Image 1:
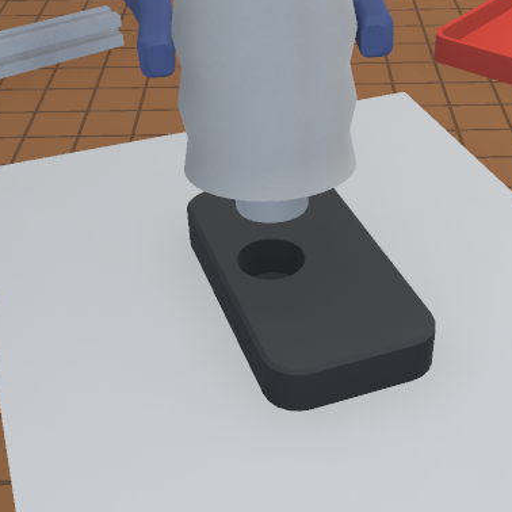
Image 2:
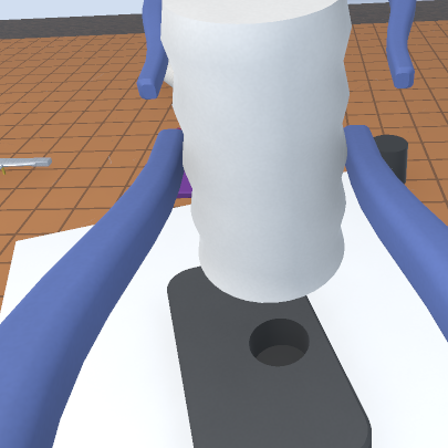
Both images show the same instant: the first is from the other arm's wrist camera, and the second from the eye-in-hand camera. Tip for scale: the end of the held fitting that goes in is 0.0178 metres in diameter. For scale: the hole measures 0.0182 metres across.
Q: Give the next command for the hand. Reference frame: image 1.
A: Swing the held fitting's tail end 7° towards the camera, pivoting on its bottom. Move the held fitting 0.7 mm left and 6.7 mm away from the camera. Then guide it straight in.

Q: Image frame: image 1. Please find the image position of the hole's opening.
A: [271, 258]

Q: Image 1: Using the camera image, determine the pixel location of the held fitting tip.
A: [272, 207]

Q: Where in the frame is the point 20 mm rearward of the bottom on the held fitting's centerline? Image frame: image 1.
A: [268, 130]

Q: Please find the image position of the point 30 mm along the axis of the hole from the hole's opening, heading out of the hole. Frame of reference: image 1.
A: [267, 160]

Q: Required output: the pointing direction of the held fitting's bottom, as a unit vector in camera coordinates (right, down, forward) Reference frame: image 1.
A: [0.03, 0.86, 0.50]

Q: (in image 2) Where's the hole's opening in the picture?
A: [279, 341]

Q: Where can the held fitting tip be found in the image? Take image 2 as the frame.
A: [273, 272]

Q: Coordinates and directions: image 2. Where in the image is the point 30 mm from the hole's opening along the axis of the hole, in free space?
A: [273, 262]

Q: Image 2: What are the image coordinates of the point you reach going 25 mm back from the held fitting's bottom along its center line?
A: [268, 207]

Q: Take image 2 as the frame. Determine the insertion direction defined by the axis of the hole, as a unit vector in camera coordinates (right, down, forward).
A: [0.06, 0.90, 0.44]

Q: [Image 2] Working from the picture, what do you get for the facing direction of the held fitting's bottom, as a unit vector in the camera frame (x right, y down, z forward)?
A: [0.05, 0.84, 0.54]

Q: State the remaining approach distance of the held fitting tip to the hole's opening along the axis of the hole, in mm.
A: 20.8 mm

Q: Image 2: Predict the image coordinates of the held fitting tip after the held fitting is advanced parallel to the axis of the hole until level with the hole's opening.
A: [277, 324]

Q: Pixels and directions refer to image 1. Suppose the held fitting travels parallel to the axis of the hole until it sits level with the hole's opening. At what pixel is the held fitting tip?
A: [274, 273]

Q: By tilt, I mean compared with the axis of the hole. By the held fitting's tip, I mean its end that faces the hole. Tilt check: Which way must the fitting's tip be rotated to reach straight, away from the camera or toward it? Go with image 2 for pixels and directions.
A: The tip must be rotated 7° toward the camera.

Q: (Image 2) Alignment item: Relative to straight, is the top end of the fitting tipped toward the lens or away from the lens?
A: The top end is tipped 7° toward the lens.
